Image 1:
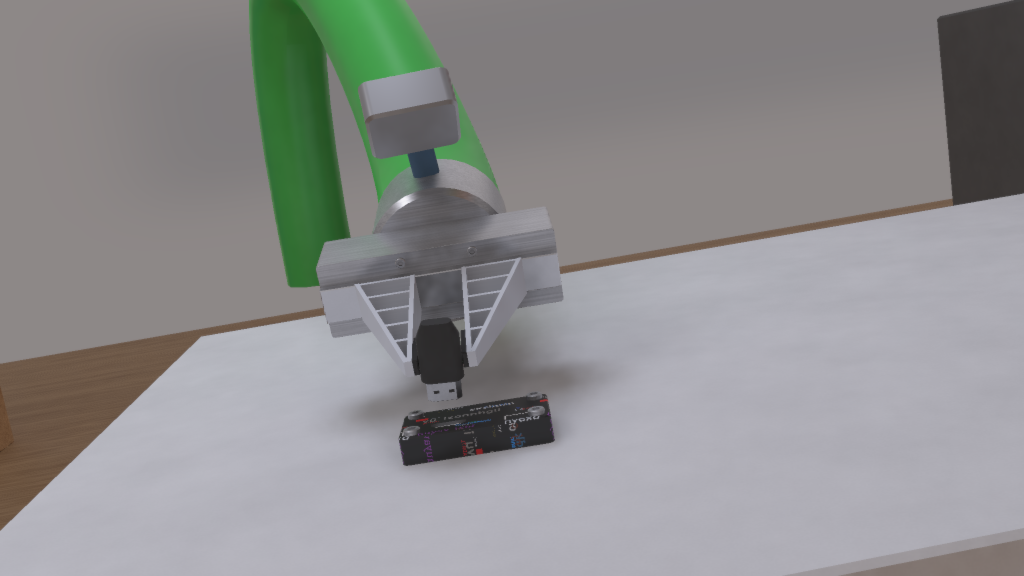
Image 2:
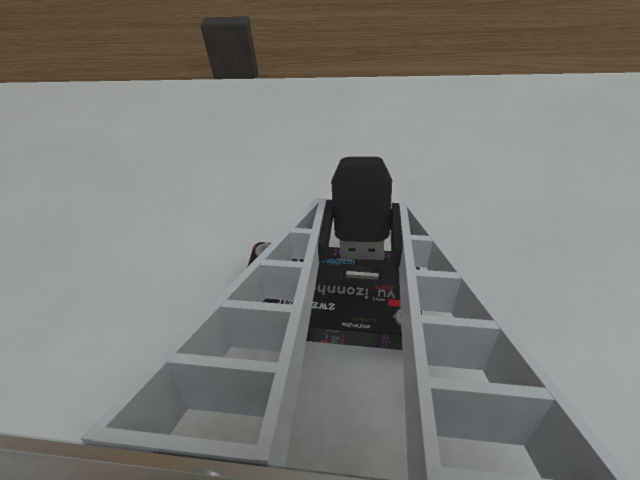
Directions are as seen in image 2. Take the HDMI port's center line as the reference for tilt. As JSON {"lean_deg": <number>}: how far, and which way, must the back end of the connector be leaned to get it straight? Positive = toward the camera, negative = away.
{"lean_deg": 13}

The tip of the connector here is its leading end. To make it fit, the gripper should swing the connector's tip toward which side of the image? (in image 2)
Left

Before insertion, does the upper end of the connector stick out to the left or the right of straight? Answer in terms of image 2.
left

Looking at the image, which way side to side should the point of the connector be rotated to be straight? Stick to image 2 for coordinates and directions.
Left
